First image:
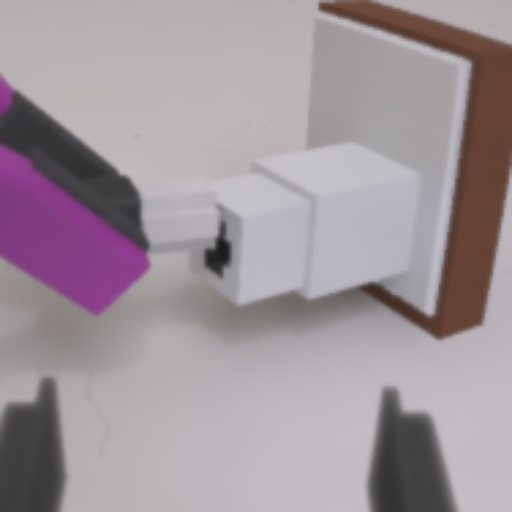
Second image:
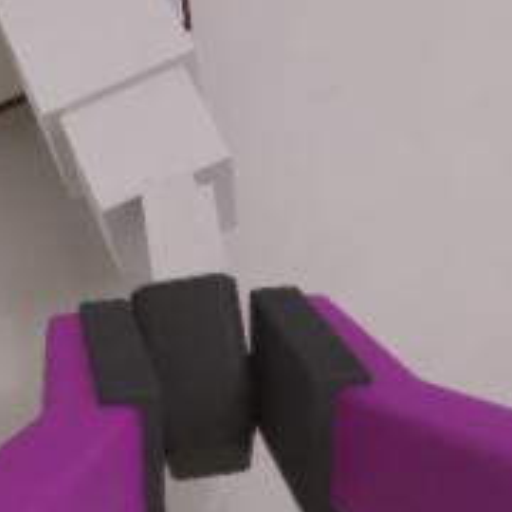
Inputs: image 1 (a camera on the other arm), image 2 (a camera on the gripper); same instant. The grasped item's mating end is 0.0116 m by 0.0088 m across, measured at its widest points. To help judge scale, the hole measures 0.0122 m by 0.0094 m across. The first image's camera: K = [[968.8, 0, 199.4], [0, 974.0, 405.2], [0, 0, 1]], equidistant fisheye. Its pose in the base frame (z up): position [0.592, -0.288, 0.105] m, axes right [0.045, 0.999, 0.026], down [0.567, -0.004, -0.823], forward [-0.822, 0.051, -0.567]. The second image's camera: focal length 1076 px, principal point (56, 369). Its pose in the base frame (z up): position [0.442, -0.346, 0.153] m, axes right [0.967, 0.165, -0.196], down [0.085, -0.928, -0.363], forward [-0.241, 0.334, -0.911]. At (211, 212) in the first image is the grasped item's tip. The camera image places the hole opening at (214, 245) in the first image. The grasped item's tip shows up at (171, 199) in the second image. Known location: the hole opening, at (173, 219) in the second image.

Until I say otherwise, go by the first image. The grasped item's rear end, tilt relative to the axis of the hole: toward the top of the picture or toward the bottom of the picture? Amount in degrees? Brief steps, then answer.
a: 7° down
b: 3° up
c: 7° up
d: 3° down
Leading end at (211, 212)
10 mm back along its center line: (160, 218)
If it were straight, that would be at (166, 223)
The difference has a component of 6.2 px toward the top of the picture
At about 5.32 px/mm, that's 6.2 / 5.32 = 1.2 mm
Its rear end leans asin(1.2 / 10) = 7° that way, so its leading end points toward the bottom of the picture
=> c

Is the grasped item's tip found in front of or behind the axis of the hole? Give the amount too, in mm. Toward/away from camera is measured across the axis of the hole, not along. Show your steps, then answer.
The first image: leading end at (211, 212), hole at (214, 245)
The second image: leading end at (171, 199), hole at (173, 219)
Let g be the gap along the axis, d the offset away from the first image's camera, and s the offset downward in the first image
s ≈ -6.2 mm
In the first image it looks -0.9 mm out along the axis: 0.86 g + 0.51 d + 0.01 s = -0.9
In the second image it looks 0.9 mm across the axis (right is positive): -0.93 d + 0.36 s = 0.9
Solving: g = 1.0 mm, d = -3.4 mm
=> In front, 3.4 mm

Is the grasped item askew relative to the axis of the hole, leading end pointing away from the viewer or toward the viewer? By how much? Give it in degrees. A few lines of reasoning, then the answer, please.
Leading end at (211, 212)
10 mm back along its center line: (160, 218)
If it were straight, that would be at (166, 223)
The difference has a component of 6.1 px away from the viewer
At about 2.51 px/mm, that's 6.1 / 2.51 = 2.4 mm
Its rear end leans asin(2.4 / 10) = 14° that way, so its leading end points toward the viewer
=> Toward, 14°
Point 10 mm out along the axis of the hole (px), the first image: (170, 256)
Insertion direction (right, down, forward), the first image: [0.84, -0.29, 0.46]
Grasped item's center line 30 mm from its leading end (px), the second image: (202, 417)
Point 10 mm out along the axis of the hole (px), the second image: (202, 279)
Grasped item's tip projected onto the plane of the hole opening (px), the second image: (167, 192)
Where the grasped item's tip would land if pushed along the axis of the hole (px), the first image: (215, 211)
